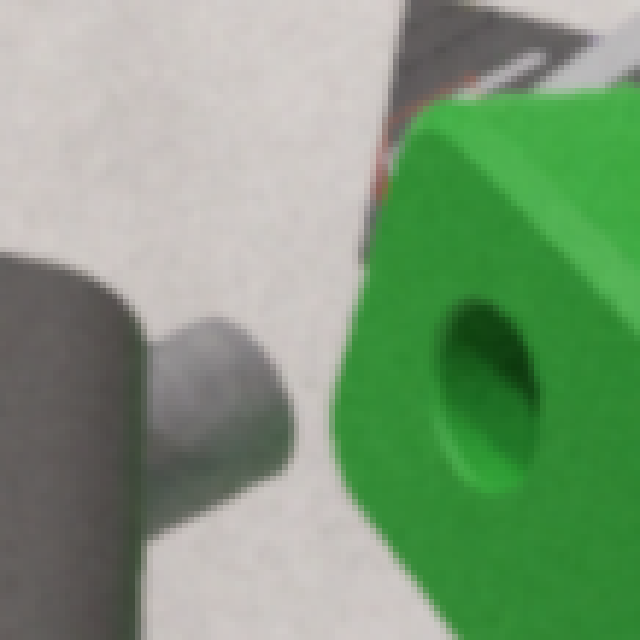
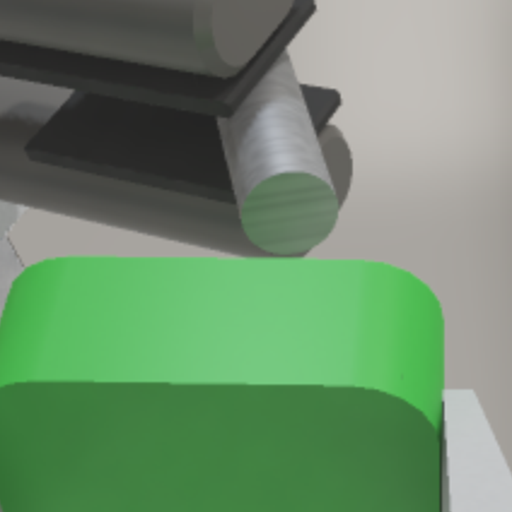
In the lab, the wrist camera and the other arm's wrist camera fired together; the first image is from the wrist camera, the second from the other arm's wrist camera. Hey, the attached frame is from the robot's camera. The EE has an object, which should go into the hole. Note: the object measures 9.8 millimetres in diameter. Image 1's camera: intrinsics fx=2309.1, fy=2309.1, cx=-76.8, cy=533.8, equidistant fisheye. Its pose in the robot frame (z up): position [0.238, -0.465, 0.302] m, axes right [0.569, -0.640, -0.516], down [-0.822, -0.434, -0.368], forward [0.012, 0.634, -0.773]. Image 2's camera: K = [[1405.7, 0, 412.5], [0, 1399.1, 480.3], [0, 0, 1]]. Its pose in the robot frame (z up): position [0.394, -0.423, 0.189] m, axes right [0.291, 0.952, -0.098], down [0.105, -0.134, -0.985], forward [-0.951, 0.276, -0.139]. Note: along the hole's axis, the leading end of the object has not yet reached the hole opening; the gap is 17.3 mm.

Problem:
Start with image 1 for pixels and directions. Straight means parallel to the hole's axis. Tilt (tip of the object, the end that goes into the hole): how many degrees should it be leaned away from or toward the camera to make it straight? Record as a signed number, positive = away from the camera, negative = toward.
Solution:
-7.6°

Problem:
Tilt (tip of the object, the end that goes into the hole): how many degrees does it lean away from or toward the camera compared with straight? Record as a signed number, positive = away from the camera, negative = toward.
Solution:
7.6°

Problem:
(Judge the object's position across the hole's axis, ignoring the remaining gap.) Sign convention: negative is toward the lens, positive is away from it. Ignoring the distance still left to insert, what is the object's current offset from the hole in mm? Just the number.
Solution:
-1.4

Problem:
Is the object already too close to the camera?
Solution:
Yes

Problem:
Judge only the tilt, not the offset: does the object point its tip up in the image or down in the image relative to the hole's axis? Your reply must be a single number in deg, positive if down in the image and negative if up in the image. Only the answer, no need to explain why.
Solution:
-14.6
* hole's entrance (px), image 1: (482, 396)
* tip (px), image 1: (236, 398)
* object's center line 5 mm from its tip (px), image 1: (167, 432)
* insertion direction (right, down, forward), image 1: [0.93, -0.15, 0.34]
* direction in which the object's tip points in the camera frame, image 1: [0.81, -0.39, 0.44]
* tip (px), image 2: (290, 213)
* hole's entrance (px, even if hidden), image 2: (272, 357)
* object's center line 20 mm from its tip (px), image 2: (260, 110)
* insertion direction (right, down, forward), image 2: [-0.04, 0.78, -0.62]
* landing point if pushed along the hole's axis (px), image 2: (272, 339)
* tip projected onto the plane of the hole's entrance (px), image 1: (490, 361)
